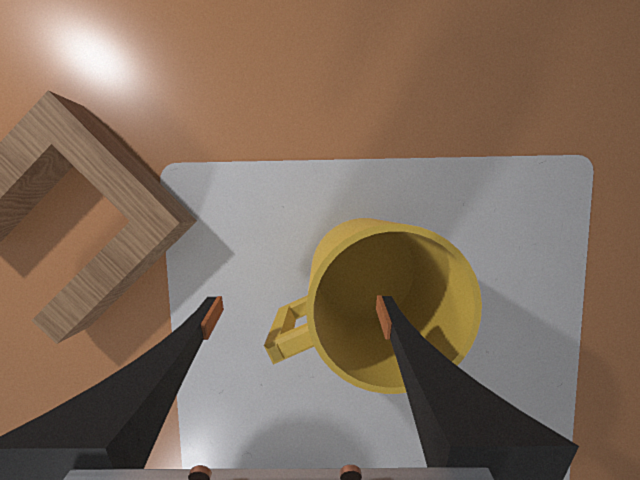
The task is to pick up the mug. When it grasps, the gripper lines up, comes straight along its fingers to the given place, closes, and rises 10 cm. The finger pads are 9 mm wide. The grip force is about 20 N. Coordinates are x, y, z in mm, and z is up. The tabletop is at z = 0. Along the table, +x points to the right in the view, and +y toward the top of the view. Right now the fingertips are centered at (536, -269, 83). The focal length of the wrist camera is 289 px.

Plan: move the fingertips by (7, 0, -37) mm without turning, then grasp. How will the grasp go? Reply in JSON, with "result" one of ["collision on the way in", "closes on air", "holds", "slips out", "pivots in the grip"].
{"result": "holds"}

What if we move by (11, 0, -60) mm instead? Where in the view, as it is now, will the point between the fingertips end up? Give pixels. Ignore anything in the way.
(320, 275)

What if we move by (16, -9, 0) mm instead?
(331, 319)

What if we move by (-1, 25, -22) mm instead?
(301, 248)

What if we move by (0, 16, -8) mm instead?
(300, 269)

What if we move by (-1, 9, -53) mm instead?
(302, 264)

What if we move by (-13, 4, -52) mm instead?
(285, 272)

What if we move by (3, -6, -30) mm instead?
(307, 296)
